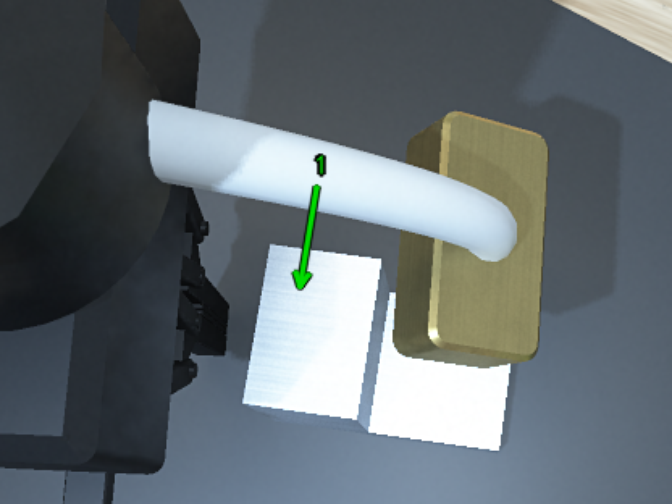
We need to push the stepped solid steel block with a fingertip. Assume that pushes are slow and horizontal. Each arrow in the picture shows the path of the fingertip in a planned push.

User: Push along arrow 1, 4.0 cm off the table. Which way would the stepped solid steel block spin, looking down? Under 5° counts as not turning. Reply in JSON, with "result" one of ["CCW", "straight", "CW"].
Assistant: {"result": "CCW"}
